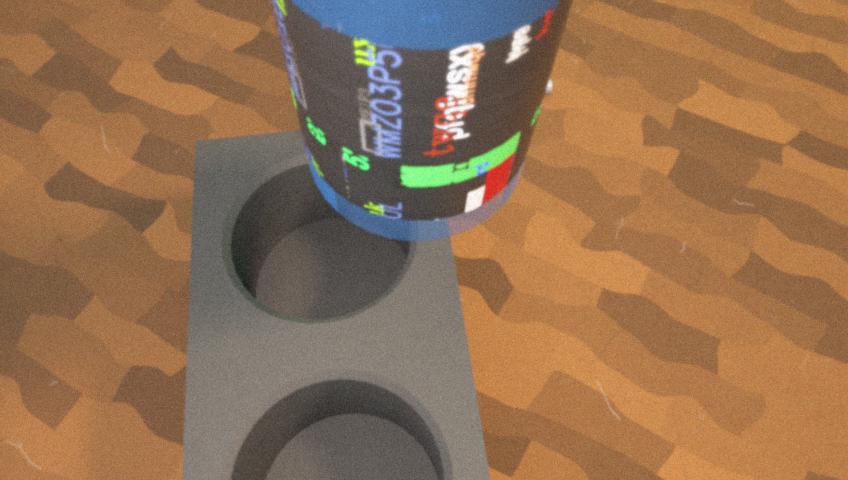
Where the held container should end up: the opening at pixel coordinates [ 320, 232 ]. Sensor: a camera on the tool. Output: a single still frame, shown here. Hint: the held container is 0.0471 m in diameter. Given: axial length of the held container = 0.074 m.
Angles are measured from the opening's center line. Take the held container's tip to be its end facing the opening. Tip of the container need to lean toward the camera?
Yes
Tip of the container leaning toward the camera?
No
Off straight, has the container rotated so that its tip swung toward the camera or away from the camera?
Away from the camera
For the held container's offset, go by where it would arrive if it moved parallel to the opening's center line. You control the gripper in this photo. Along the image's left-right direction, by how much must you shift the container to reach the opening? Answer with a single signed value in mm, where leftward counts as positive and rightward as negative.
+26 mm
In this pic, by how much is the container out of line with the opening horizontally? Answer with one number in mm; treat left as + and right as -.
-26 mm
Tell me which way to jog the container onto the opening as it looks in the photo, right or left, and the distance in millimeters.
Left, 26 millimeters
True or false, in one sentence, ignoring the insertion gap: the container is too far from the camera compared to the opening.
False, it is not too far from the camera.
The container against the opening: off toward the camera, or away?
toward the camera
